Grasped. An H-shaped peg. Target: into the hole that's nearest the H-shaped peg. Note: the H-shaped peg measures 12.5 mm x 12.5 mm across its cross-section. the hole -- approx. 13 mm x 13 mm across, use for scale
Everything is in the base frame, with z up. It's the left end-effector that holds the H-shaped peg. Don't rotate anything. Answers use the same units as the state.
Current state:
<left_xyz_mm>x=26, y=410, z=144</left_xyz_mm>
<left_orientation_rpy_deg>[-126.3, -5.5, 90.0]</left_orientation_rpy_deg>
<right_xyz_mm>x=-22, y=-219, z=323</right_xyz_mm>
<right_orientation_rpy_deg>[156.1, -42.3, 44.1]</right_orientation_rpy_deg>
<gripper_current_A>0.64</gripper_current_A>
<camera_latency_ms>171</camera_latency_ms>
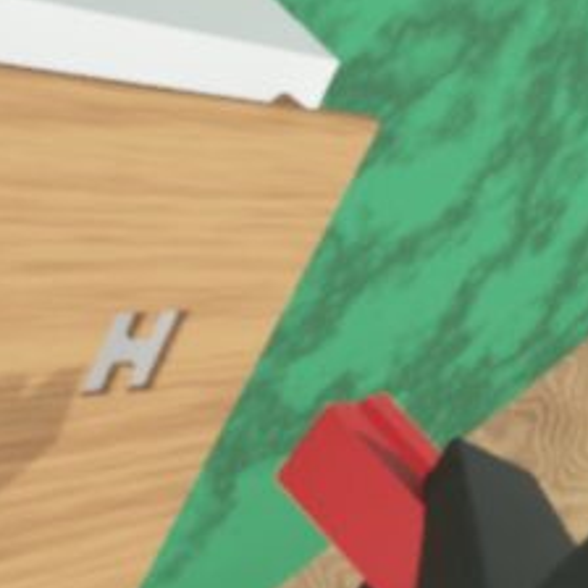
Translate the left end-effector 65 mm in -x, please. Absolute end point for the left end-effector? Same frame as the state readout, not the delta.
x=-39, y=410, z=144
